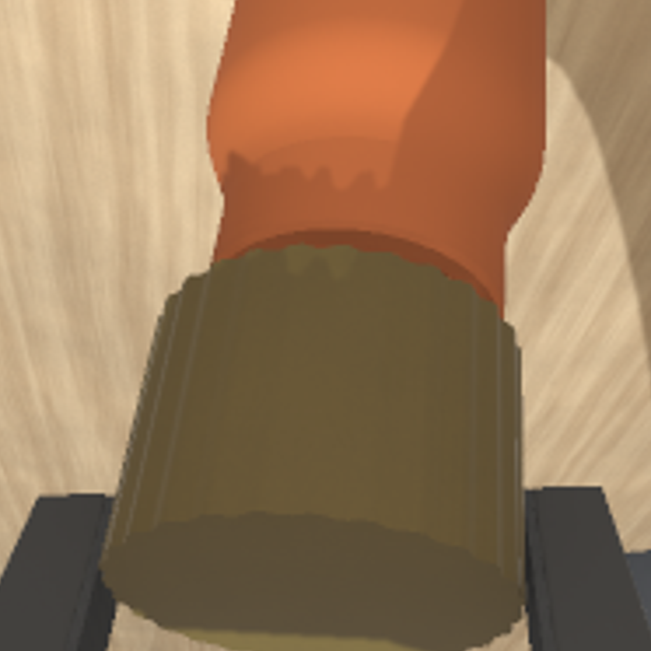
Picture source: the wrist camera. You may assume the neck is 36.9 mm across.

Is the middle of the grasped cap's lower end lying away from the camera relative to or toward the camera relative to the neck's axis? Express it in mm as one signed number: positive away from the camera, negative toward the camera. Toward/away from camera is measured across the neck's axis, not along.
1

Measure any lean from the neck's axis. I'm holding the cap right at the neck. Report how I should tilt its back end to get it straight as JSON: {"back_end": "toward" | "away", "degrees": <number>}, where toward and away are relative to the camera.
{"back_end": "away", "degrees": 2}

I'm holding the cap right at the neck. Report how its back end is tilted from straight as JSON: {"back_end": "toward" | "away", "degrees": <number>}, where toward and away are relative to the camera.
{"back_end": "toward", "degrees": 2}
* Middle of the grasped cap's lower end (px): (338, 357)
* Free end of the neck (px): (354, 316)
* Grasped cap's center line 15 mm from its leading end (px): (326, 470)
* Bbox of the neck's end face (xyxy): [211, 228, 498, 385]
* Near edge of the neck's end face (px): (365, 231)
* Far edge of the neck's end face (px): (344, 383)
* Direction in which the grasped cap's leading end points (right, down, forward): [0.06, -0.80, 0.60]
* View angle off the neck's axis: 58°
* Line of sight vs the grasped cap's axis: 58°
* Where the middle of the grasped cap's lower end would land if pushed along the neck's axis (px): (343, 318)
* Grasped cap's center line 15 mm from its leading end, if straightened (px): (323, 472)
